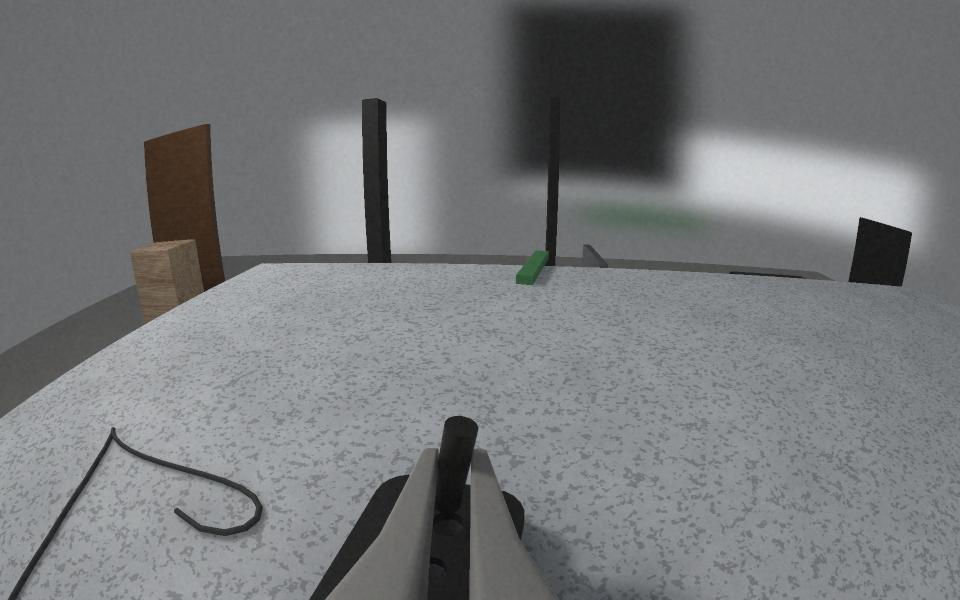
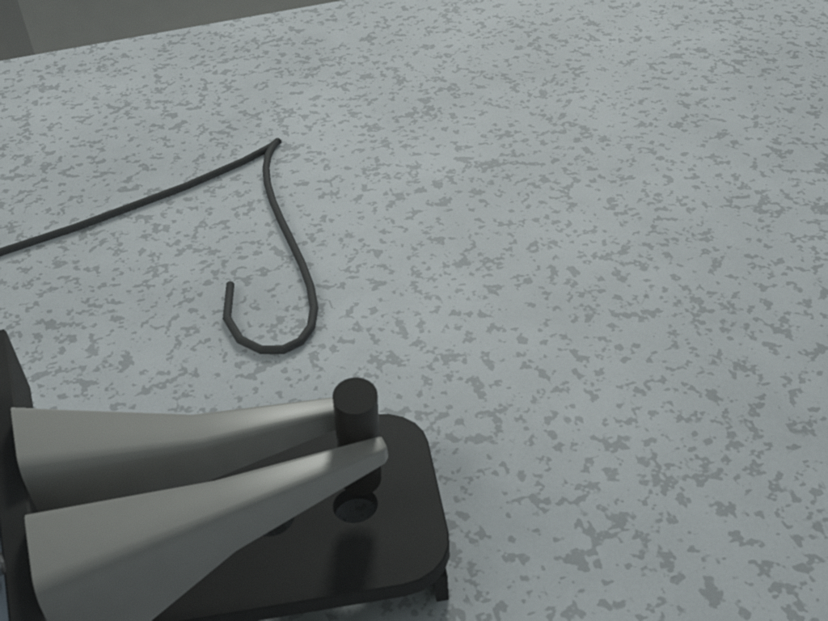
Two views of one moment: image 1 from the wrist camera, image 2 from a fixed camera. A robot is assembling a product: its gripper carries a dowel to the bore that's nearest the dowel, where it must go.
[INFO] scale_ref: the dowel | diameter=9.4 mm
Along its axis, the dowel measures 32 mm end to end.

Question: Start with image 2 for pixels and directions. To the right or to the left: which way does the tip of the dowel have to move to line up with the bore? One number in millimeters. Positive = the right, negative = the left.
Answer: -2.2
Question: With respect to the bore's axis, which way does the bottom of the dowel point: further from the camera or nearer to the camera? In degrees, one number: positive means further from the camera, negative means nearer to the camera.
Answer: 10
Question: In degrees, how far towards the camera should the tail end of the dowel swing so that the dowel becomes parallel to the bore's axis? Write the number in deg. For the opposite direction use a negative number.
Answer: -10
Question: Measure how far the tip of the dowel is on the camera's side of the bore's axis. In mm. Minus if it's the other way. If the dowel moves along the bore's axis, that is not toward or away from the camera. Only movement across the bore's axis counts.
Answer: -0.6
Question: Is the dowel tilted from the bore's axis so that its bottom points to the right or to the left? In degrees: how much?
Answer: left, 2°
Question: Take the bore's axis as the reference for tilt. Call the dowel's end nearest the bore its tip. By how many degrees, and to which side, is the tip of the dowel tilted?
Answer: 2° to the left
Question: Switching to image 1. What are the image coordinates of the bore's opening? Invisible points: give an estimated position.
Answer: (447, 523)
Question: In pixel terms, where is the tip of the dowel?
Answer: (446, 502)
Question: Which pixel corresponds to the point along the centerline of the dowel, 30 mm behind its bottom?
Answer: (460, 432)
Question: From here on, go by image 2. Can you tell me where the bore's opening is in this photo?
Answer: (355, 504)
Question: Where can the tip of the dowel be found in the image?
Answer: (361, 477)
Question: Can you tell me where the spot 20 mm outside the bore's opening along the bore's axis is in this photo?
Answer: (346, 446)
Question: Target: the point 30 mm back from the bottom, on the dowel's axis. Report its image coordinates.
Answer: (355, 401)
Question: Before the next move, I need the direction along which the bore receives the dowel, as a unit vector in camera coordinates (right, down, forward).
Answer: [0.06, 0.77, 0.63]
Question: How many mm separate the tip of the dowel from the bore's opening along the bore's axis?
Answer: 8.4 mm
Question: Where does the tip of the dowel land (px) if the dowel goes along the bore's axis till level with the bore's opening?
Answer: (364, 501)
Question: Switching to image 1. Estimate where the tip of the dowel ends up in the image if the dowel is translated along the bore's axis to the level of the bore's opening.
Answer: (447, 518)
